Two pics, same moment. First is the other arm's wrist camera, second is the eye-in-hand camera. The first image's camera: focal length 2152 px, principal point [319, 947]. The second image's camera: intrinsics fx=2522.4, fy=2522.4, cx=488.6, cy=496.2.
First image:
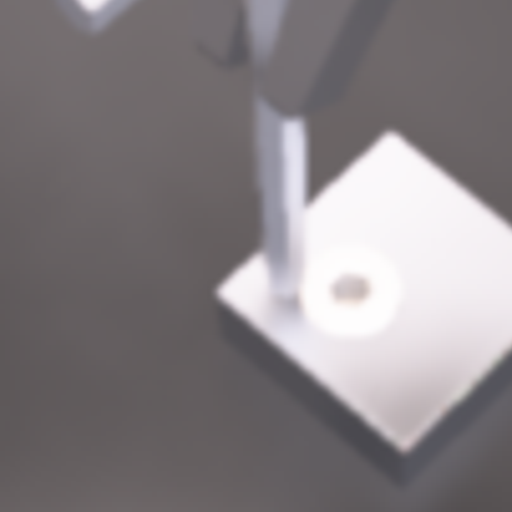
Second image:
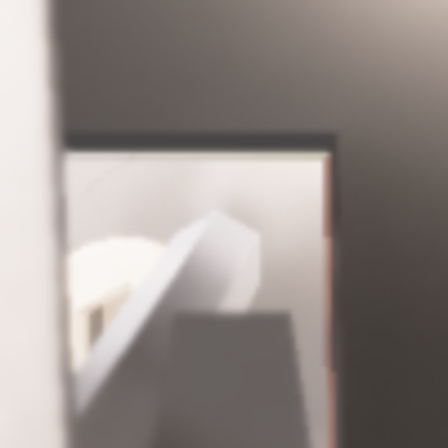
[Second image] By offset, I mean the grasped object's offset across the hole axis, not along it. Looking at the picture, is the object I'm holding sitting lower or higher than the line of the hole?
higher
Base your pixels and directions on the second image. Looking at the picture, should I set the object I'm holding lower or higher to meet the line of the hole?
lower
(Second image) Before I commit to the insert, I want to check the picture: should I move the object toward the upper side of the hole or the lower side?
Move it toward the lower side in the picture.
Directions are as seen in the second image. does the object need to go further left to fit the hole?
yes
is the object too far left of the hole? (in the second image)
no
